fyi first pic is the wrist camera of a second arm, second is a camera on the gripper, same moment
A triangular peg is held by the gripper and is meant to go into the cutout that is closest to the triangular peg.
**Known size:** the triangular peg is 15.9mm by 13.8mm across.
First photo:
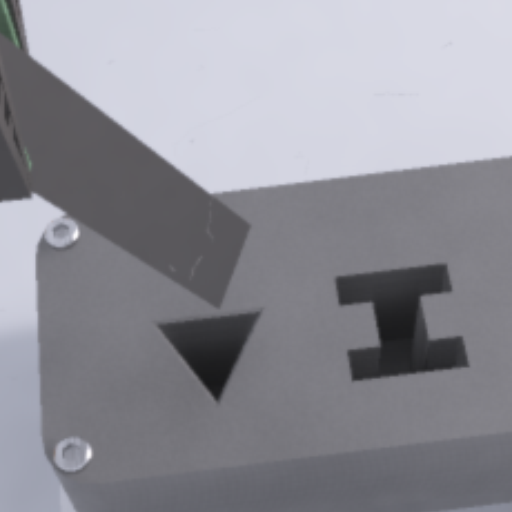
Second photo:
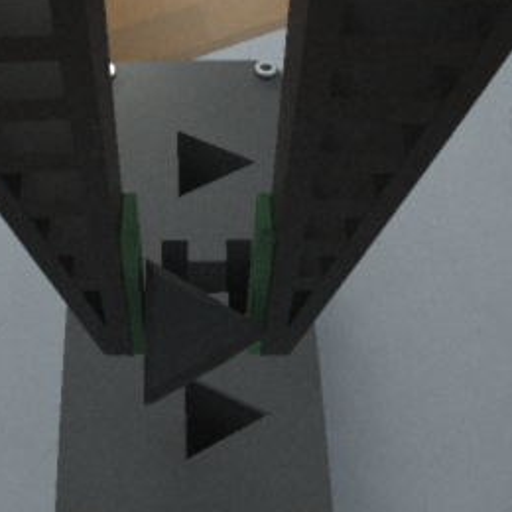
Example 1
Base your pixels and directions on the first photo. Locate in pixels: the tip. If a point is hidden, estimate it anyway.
x=217, y=263

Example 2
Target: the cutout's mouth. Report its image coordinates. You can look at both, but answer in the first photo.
x=210, y=344

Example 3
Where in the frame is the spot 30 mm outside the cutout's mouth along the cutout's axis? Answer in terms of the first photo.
x=197, y=269

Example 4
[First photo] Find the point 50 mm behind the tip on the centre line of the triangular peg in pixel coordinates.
x=47, y=147

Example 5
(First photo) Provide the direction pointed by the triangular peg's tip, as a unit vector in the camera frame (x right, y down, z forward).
[0.48, 0.38, 0.79]

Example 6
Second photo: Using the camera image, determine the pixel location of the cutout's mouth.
x=212, y=415

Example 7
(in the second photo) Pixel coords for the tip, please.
x=176, y=363

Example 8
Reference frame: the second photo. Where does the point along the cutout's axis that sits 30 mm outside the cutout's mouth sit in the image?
x=215, y=344

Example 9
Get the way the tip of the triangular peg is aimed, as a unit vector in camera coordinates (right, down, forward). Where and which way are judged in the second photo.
[-0.04, 0.08, 1.00]

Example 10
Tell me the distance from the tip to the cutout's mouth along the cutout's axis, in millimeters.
17.3 mm

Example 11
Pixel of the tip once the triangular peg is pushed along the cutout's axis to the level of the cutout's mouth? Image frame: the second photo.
x=177, y=402

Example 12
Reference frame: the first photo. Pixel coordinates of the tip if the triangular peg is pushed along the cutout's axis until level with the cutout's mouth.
x=223, y=307

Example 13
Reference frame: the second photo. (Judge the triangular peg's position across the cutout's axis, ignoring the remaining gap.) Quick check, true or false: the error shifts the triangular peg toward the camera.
False

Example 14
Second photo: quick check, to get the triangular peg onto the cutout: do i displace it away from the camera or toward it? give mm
toward the camera, 3.0 mm

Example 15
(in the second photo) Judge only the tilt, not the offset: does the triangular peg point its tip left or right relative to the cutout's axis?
Left

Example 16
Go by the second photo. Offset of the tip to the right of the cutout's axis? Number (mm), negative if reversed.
-7.3

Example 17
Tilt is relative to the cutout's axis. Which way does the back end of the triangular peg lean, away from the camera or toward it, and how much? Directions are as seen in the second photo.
Toward the camera, 26 degrees.

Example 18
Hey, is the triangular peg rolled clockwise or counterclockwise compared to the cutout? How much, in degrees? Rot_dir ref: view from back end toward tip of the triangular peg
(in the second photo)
Clockwise, 1°

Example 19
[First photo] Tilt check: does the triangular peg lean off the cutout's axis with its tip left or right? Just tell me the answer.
Right
